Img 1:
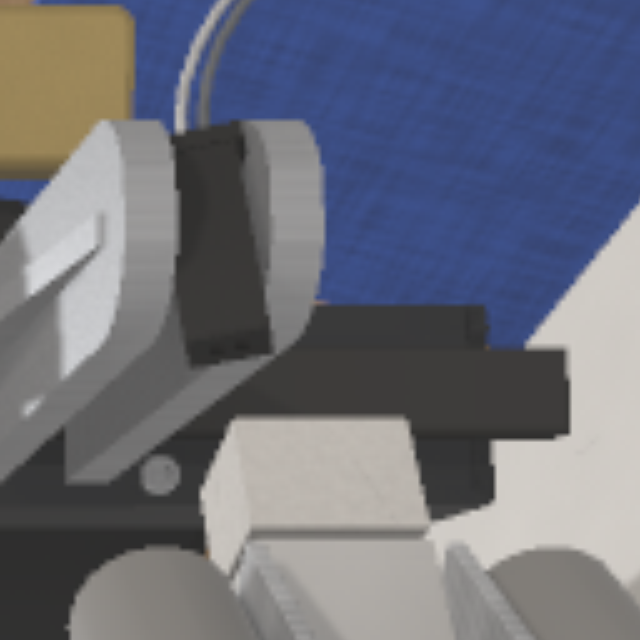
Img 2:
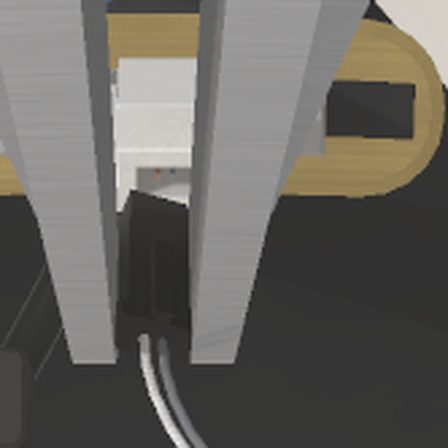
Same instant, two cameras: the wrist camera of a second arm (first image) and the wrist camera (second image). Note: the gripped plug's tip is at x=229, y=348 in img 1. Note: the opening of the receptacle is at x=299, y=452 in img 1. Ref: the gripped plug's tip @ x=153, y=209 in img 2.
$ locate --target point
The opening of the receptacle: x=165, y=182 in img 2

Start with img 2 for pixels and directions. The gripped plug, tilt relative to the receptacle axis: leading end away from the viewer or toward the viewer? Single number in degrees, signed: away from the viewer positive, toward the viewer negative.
0.4
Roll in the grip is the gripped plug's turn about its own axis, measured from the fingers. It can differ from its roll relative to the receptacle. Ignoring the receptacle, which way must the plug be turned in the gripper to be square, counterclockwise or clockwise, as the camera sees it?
It must be turned counterclockwise in the gripper.
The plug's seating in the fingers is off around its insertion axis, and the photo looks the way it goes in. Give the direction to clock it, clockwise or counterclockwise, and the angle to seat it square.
counterclockwise, 19.2°
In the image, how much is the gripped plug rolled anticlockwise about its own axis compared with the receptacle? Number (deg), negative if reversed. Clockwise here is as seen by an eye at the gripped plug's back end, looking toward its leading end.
-19.2
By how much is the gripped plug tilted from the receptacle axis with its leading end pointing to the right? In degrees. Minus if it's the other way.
0.0
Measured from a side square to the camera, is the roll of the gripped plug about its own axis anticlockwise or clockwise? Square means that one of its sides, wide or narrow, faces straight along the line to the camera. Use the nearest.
clockwise
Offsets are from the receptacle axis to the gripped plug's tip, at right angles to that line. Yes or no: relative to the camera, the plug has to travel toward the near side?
No
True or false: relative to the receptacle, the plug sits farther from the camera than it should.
False
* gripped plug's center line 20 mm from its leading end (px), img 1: x=197, y=163
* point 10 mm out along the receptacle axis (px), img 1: x=279, y=346
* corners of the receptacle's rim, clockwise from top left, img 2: x=136, y=167, x=193, y=167, x=192, y=197, x=136, y=196
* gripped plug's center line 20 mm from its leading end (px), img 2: x=153, y=327
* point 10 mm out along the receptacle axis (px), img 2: x=165, y=230
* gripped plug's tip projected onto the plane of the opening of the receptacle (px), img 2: x=153, y=137
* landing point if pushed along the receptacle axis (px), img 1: x=255, y=501
